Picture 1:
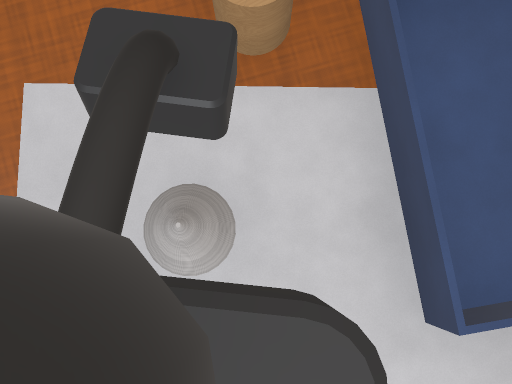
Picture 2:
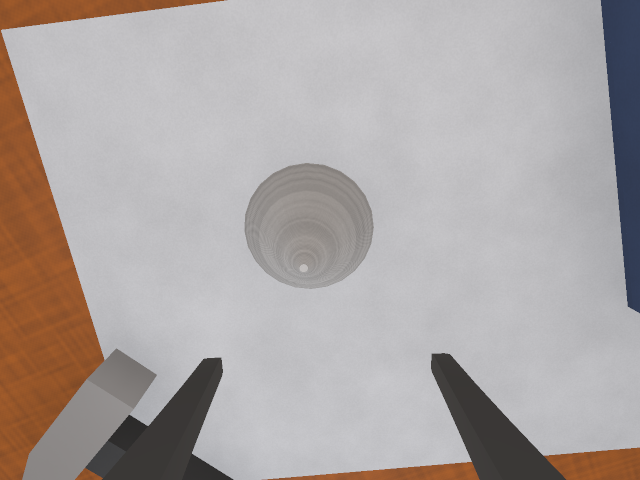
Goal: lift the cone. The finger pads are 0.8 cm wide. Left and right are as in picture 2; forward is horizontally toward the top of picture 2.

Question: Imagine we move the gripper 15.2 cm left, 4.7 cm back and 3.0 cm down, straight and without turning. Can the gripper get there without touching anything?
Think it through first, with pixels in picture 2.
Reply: Path of the gripper's tip: (326, 362) to (13, 409)
Height above the table: 3.4 cm to 0.4 cm
After 6.0 cm, a finger hits the hammer at (99, 390).
Answer: No.

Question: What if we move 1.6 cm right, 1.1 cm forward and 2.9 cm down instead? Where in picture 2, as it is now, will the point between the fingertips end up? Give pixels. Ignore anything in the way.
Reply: (362, 301)
